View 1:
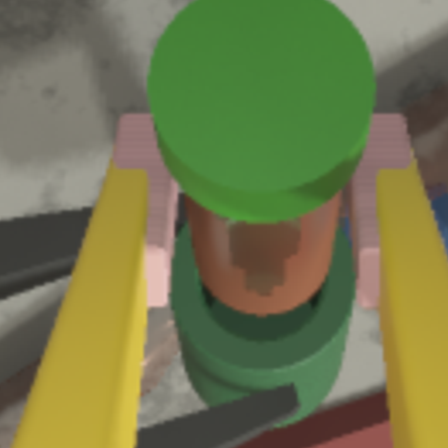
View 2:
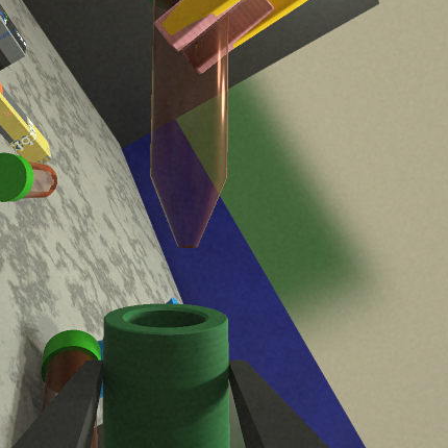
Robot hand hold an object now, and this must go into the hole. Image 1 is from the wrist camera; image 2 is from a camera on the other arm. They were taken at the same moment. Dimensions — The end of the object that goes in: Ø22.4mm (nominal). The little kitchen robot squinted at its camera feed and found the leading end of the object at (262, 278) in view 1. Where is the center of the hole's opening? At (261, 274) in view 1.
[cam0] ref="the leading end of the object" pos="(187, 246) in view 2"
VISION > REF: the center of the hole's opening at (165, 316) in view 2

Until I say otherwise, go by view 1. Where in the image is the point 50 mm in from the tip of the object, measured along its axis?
(261, 181)

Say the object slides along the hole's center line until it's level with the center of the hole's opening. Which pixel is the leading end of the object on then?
(262, 309)

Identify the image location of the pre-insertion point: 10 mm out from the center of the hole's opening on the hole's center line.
(261, 258)

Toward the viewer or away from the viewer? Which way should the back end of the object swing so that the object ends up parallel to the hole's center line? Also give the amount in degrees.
Away, 1.2 deg

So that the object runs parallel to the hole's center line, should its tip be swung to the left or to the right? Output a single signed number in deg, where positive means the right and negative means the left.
-0.1

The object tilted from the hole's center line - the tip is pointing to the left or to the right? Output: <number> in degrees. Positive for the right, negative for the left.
+0.1

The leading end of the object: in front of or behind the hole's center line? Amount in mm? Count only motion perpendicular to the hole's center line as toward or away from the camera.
In front, 6.5 mm

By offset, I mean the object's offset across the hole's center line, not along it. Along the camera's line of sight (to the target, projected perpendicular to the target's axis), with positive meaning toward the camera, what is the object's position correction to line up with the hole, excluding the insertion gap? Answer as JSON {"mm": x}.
{"mm": -6.5}

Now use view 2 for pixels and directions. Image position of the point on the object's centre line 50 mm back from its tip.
(190, 75)

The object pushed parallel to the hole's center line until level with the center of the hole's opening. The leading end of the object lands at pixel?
(187, 317)

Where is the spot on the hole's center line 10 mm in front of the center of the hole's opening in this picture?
(165, 280)
